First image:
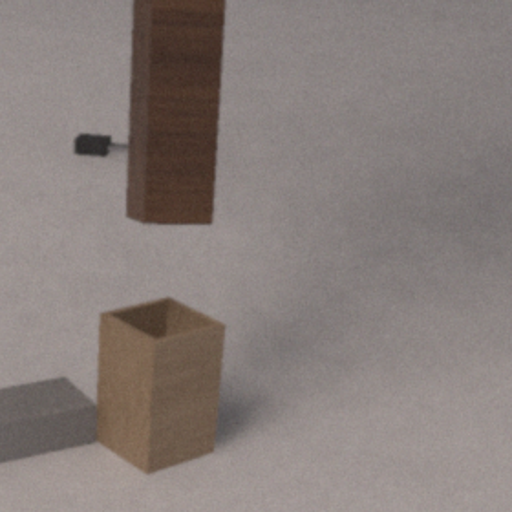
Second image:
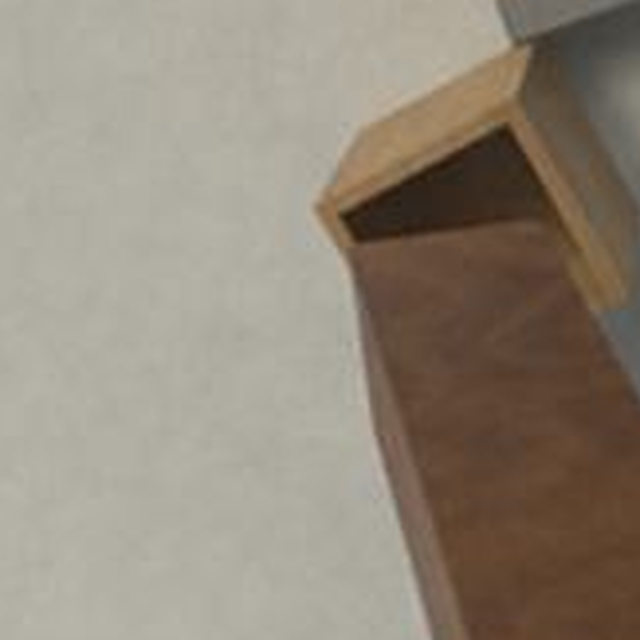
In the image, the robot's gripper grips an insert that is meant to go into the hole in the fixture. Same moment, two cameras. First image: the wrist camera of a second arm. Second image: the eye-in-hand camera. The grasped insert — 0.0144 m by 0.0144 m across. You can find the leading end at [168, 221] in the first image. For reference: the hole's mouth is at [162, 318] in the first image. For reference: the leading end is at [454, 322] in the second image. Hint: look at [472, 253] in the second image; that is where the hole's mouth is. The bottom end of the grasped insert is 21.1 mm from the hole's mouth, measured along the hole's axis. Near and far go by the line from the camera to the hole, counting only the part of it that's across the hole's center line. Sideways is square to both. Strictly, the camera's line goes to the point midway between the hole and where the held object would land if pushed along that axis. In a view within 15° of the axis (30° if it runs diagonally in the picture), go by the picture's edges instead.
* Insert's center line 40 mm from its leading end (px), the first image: [178, 9]
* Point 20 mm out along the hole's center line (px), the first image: [167, 227]
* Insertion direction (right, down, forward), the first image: [-0.04, 0.85, 0.53]
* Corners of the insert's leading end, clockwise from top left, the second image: [352, 249], [533, 223], [553, 393], [376, 420]
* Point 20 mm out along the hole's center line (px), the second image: [448, 317]
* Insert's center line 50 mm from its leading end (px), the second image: [552, 565]
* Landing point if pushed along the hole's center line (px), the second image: [478, 254]
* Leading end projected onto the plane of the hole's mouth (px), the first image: [162, 318]

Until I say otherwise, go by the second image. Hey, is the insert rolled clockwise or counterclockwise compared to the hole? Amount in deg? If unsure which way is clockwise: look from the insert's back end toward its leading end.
Clockwise, 23 degrees

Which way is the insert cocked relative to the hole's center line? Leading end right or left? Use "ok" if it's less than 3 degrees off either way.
Left

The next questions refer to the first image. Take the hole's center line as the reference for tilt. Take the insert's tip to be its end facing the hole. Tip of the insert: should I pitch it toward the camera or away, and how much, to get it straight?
Away, 12°

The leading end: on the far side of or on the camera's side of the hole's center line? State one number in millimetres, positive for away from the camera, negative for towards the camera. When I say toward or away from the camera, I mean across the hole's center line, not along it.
0.5
